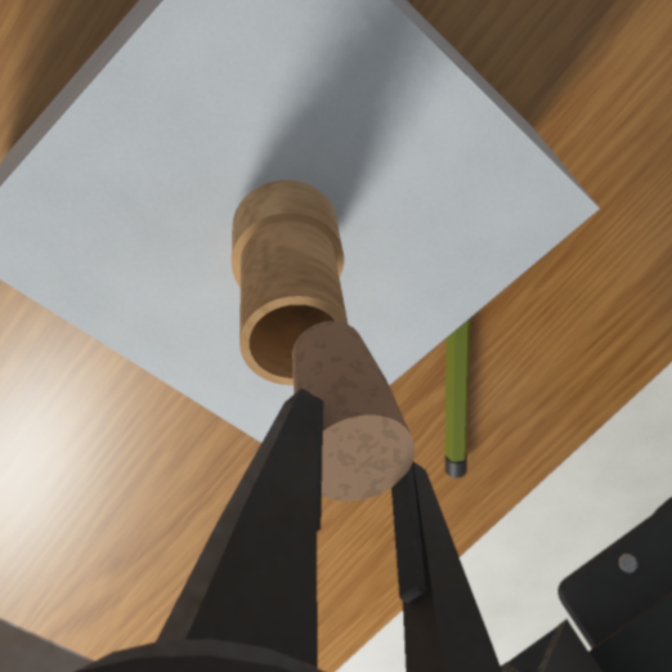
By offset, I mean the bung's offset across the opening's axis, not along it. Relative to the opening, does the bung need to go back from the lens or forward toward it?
Back from the lens, 1 mm.

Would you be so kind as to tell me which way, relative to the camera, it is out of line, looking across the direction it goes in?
Toward the camera

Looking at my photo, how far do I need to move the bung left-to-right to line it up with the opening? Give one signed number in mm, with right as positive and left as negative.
-6 mm

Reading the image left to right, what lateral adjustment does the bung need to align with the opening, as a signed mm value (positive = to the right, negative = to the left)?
-6 mm

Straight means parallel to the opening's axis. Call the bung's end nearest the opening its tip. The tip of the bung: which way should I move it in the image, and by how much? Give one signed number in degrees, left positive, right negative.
-5°
